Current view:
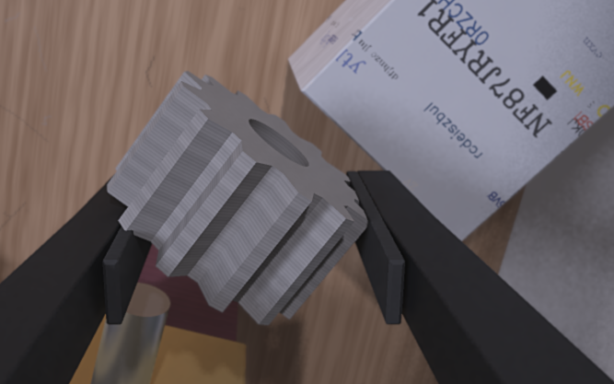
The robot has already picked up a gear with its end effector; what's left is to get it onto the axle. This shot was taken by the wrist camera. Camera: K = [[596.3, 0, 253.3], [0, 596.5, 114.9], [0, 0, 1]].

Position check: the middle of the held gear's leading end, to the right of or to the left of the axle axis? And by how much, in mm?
9.1 mm right
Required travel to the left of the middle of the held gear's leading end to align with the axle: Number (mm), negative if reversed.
9.1
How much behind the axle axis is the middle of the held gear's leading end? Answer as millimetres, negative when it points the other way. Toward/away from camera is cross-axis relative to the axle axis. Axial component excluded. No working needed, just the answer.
-4.2
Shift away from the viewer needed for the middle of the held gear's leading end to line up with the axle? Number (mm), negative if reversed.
4.2
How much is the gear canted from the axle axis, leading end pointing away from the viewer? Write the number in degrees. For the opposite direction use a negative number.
0.7
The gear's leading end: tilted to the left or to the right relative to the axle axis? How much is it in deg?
21.3° left
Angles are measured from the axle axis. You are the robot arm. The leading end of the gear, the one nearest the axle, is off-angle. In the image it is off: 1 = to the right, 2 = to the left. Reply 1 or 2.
2
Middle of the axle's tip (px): (141, 298)
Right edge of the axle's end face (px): (169, 305)
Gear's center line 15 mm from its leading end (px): (254, 174)
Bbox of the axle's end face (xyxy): [111, 282, 170, 316]
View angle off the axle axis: 58.3°
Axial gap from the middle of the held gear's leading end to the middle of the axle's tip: 18.1 mm
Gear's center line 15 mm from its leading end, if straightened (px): (226, 161)
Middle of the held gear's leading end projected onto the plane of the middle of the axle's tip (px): (183, 321)
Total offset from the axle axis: 10.0 mm
